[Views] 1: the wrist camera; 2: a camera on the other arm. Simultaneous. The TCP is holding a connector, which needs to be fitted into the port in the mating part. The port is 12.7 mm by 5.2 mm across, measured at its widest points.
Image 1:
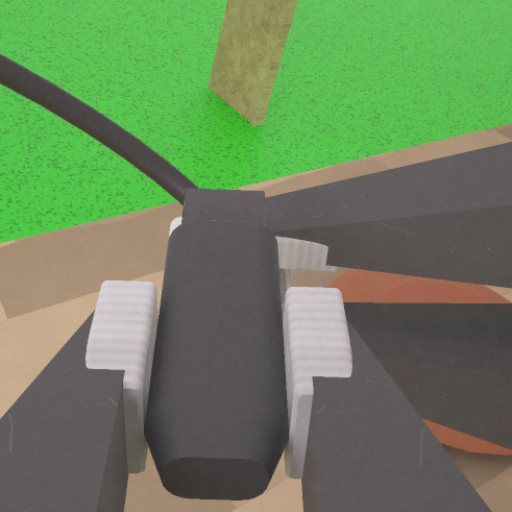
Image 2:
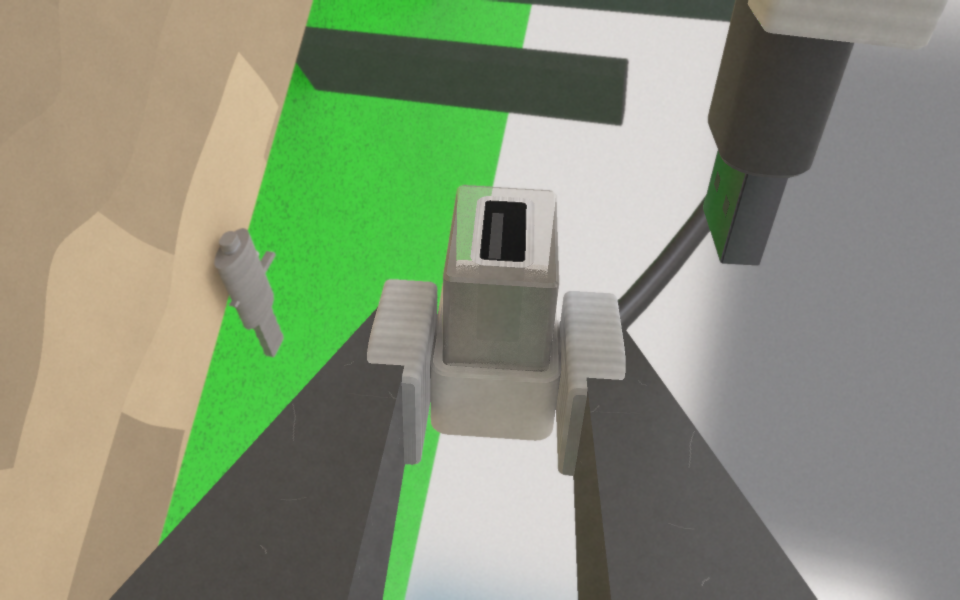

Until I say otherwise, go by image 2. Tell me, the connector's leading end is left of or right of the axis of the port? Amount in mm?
right, 26.0 mm

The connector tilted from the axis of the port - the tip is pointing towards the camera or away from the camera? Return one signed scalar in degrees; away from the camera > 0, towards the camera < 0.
0

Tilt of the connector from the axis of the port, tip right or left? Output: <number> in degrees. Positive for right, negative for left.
0
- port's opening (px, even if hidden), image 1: [227, 331]
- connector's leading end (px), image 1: [224, 201]
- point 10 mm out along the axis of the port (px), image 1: [226, 372]
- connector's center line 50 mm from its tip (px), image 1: [215, 462]
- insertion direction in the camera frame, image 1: [0.02, -0.63, 0.77]
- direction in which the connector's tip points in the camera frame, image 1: [0.02, -0.63, 0.77]
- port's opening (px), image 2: [504, 229]
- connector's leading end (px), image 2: [729, 236]
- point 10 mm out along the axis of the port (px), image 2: [509, 153]
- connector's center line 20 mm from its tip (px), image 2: [776, 73]
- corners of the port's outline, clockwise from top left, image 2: [485, 200], [526, 202], [525, 262], [479, 260]
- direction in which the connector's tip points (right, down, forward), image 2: [-0.03, 0.78, 0.63]
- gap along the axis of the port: 0.2 mm
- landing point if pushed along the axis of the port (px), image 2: [729, 237]
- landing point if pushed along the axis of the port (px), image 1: [224, 200]
